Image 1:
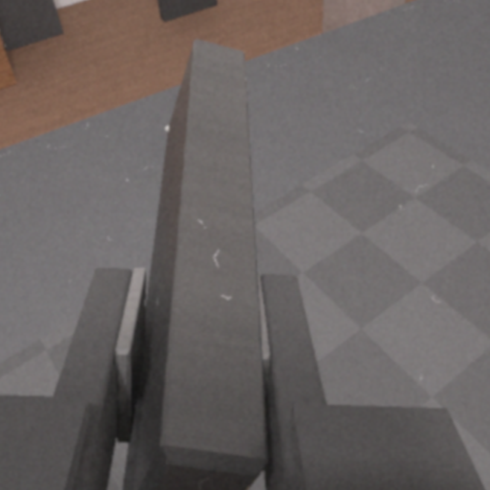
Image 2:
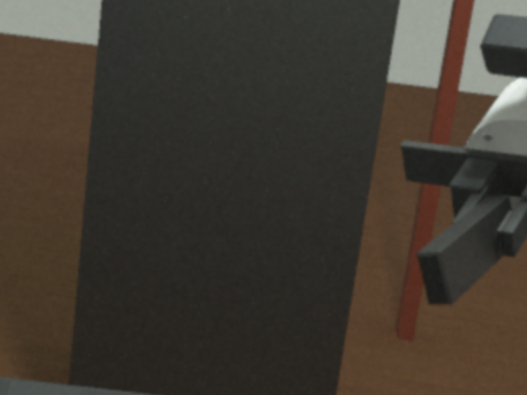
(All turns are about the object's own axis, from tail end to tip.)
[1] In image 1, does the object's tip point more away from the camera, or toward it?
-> away
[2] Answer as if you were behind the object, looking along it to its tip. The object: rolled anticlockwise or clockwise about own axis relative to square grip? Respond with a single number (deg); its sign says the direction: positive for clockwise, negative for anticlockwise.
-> 13
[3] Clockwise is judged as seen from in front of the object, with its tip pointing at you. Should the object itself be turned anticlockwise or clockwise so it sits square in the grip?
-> clockwise
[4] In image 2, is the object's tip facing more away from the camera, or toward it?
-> toward
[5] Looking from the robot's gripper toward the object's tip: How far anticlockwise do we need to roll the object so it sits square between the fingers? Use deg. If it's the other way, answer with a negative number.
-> 13
